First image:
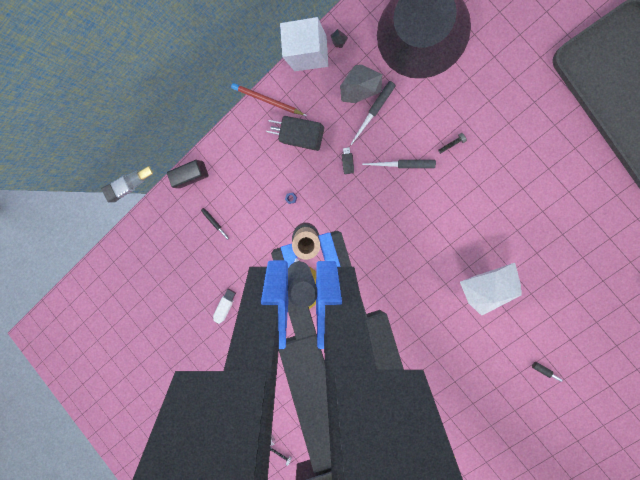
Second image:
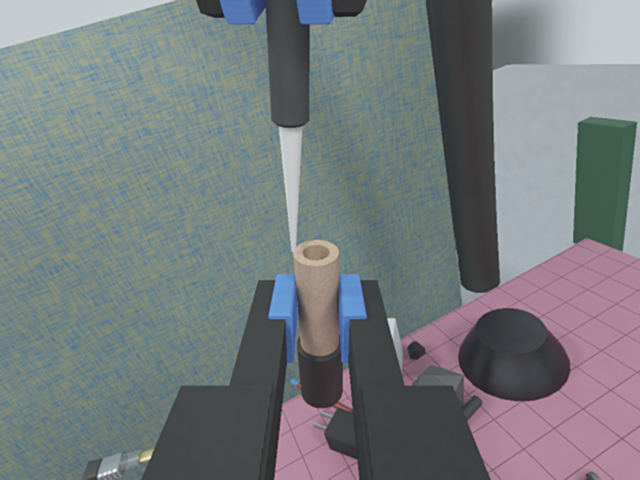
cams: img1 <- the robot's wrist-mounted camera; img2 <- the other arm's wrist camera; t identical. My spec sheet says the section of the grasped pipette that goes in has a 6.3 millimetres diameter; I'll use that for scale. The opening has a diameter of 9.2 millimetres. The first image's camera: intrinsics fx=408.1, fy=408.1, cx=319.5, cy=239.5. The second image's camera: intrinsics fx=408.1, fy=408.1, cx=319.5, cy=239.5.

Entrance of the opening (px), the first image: [306, 245]
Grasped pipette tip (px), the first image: [296, 259]
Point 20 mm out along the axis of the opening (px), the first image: [306, 249]
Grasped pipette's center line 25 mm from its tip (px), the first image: [297, 266]
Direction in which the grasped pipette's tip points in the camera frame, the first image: [-0.08, -0.09, 0.99]
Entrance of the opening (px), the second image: [316, 252]
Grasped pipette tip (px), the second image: [293, 250]
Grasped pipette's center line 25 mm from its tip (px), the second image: [291, 179]
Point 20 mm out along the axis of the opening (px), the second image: [313, 199]
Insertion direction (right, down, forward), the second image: [0.03, 0.84, 0.54]
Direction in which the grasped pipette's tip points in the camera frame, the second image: [-0.02, 0.83, 0.56]
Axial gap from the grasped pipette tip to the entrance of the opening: 4 mm
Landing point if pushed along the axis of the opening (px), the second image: [294, 261]
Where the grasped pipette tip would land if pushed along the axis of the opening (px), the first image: [296, 258]
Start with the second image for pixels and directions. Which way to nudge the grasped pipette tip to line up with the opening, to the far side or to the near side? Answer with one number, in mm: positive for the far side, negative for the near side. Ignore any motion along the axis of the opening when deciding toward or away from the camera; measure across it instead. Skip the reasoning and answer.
5
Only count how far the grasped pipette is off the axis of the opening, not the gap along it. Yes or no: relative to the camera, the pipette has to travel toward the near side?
No
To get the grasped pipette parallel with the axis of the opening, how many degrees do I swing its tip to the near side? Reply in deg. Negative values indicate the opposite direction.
1
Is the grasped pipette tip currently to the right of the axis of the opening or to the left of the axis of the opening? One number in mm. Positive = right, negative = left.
-7
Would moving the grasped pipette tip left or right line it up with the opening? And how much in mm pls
7 mm right
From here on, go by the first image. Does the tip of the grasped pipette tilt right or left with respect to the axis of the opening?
Left
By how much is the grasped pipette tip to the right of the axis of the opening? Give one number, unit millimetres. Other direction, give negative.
-5
